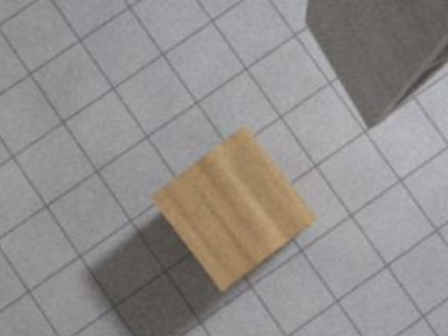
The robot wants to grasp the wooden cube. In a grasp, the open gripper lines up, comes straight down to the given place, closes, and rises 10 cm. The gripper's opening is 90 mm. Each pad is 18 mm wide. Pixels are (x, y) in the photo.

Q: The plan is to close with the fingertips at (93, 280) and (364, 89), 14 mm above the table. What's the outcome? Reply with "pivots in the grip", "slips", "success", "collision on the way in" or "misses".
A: success
